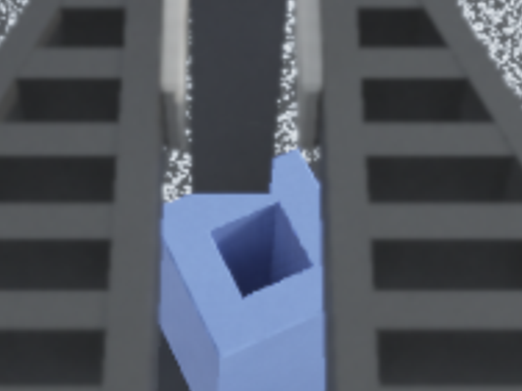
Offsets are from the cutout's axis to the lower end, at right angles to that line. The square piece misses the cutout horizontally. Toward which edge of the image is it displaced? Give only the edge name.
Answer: left
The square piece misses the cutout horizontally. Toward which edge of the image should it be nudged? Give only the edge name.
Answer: right
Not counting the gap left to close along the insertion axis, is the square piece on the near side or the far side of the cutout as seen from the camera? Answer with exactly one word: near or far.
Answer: near
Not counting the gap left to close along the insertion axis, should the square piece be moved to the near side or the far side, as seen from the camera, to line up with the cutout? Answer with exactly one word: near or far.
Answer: far
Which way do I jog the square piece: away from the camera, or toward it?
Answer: away
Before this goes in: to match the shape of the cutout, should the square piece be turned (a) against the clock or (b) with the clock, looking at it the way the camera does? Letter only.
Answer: a
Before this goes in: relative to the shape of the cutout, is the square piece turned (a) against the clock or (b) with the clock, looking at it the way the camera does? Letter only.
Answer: b
